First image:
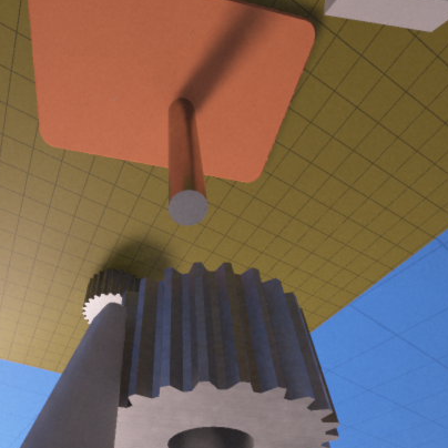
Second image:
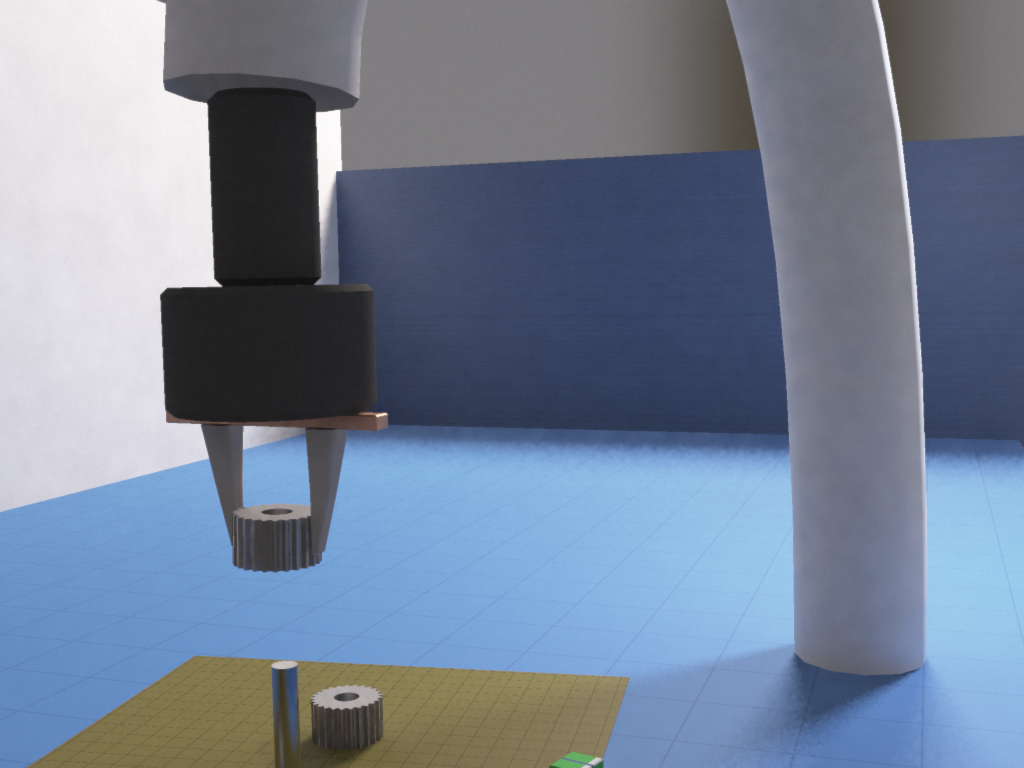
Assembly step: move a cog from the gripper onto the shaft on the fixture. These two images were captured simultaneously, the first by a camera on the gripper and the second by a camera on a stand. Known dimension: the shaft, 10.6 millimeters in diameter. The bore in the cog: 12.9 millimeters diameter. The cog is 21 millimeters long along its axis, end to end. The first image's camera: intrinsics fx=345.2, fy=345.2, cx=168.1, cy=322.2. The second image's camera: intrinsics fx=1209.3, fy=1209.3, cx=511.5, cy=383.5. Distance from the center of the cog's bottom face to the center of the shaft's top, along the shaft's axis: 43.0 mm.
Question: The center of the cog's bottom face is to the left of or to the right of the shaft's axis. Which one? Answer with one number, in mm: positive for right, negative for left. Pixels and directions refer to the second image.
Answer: -1

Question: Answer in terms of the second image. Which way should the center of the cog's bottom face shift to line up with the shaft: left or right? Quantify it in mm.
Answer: 1 mm right

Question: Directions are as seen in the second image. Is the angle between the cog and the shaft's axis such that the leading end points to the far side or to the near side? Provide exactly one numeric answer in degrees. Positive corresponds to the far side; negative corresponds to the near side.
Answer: +1

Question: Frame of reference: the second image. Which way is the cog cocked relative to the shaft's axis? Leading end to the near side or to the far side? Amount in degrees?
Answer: 1° to the far side
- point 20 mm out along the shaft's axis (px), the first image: (191, 256)

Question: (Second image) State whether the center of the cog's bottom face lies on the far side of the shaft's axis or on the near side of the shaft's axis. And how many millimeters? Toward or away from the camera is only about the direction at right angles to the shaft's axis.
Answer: 0 mm
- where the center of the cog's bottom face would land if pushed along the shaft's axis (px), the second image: (281, 664)
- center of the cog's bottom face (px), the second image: (277, 561)
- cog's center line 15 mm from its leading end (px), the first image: (208, 410)
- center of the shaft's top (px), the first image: (188, 208)
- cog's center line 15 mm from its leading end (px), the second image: (277, 525)
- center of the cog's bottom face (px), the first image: (204, 337)
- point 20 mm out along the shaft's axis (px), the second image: (282, 617)
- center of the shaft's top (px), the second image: (284, 664)
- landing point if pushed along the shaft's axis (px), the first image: (192, 210)
